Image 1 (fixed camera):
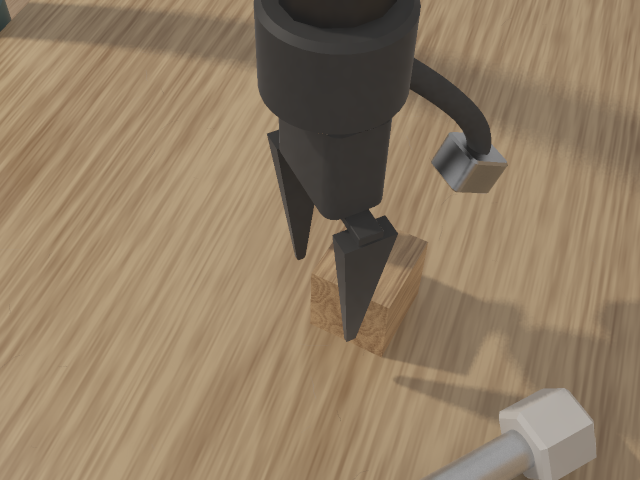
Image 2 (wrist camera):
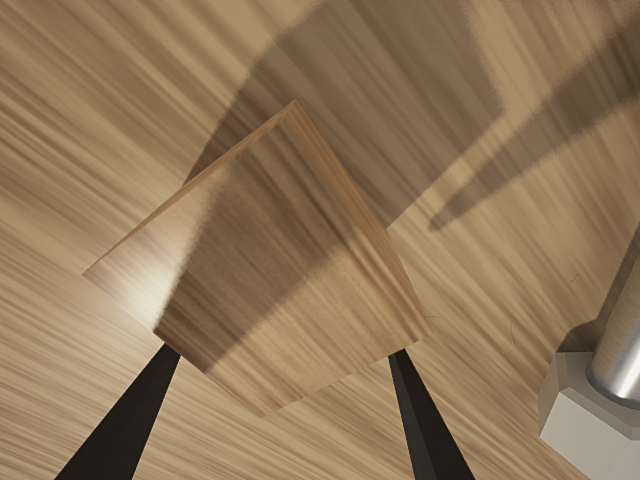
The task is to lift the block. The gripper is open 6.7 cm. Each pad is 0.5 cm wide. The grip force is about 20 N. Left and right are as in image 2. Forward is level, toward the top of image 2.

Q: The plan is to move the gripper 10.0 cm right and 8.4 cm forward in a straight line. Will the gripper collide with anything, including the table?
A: Yes.
